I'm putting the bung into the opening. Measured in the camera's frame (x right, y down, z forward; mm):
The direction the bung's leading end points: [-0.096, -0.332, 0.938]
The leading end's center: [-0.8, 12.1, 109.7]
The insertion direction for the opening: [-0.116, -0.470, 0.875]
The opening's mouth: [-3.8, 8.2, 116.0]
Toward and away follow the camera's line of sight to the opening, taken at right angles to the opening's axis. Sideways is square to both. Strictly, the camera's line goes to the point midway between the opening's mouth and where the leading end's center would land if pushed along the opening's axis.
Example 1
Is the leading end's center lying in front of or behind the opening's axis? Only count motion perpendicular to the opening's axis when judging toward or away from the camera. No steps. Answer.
behind
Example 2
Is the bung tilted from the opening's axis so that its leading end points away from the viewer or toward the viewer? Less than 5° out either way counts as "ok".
away
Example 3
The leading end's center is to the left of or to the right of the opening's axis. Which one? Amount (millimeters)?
2 mm right
